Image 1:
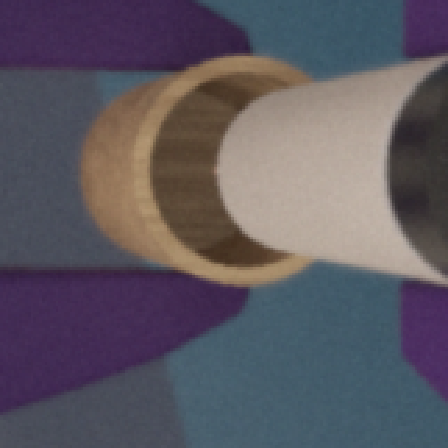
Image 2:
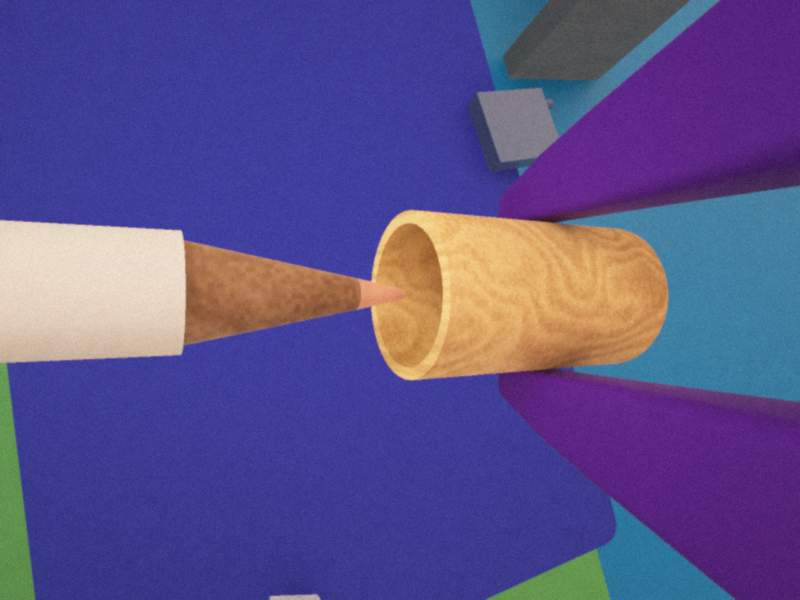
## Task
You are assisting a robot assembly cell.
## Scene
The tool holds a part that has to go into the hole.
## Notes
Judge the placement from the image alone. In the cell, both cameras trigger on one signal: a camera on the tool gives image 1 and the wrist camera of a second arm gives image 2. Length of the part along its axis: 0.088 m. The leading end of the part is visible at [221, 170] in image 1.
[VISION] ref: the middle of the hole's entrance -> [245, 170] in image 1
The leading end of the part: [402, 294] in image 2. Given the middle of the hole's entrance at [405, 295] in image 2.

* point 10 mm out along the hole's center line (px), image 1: [267, 170]
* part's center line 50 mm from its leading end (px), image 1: [354, 170]
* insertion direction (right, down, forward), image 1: [-0.17, 0.01, 0.99]
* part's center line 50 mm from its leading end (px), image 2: [16, 291]
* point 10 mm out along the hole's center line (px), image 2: [349, 294]
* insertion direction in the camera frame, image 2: [0.89, 0.00, 0.46]
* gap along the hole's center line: 2.3 mm
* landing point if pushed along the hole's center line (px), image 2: [415, 294]
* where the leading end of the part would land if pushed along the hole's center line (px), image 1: [216, 170]
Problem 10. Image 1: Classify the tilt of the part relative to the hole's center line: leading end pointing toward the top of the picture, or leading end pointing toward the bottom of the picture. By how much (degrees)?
0°
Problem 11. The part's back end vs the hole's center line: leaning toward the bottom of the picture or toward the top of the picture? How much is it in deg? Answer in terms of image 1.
0°
